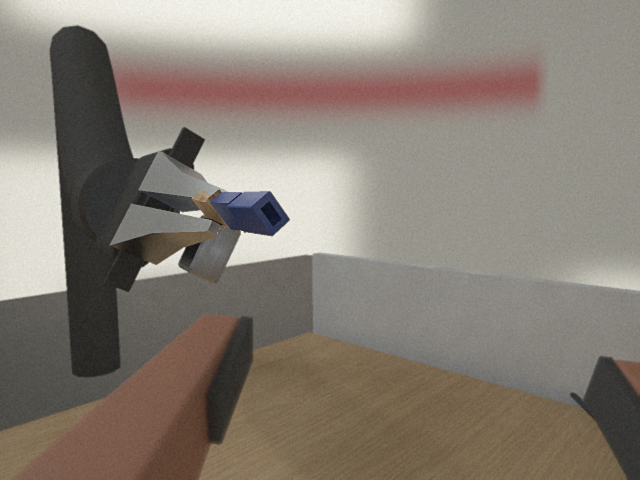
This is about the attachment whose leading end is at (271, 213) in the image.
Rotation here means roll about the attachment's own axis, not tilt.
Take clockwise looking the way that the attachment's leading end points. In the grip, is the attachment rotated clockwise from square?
no
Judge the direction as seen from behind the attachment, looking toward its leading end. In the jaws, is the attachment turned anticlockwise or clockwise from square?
anticlockwise
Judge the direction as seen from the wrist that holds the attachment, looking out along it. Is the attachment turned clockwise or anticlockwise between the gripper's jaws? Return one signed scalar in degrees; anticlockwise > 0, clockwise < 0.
24.6
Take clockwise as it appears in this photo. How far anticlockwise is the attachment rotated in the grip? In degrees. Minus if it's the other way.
-24.6
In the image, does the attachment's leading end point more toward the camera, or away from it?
toward
